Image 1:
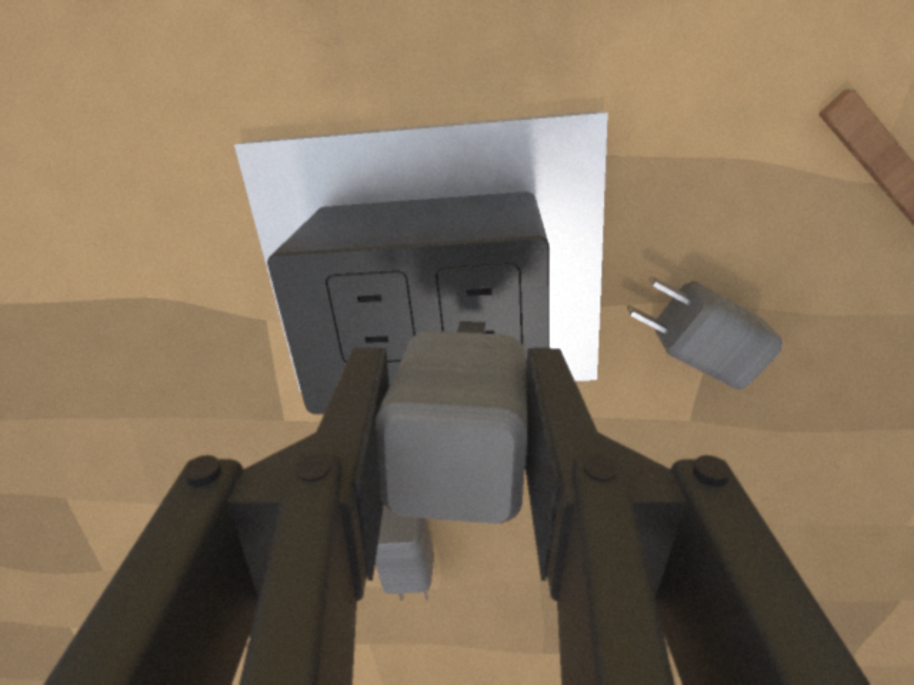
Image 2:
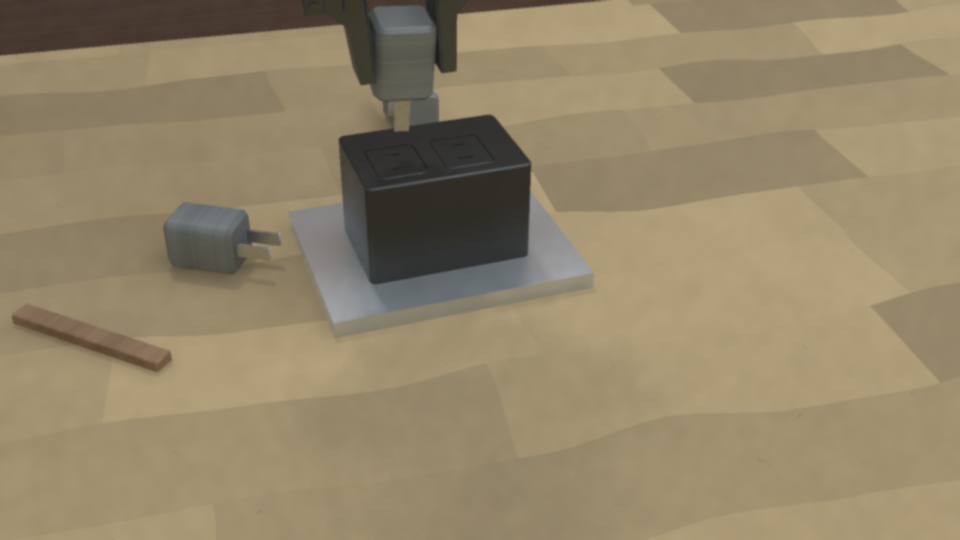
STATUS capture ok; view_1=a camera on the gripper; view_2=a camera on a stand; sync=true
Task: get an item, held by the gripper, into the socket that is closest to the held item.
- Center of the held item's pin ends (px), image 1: [472, 347]
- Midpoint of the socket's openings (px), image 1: [480, 313]
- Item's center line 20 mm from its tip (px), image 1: [464, 386]
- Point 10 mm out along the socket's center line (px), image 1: [480, 330]
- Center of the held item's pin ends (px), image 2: [398, 123]
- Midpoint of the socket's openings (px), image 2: [396, 161]
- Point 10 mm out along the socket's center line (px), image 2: [395, 140]
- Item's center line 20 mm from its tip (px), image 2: [400, 81]
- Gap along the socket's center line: 17.6 mm
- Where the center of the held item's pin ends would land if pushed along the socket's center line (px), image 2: [399, 159]
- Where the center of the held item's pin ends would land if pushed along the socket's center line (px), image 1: [474, 316]

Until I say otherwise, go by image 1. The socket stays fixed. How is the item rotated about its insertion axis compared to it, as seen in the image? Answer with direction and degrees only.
clockwise 5 degrees

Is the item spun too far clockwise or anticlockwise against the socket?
clockwise

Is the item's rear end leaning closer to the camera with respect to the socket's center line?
Yes

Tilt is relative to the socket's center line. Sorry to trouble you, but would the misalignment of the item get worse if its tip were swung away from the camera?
Yes

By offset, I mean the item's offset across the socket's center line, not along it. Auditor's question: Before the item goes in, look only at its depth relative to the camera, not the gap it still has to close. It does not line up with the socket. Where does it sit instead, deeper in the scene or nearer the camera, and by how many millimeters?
Deeper in the scene, 0.9 mm
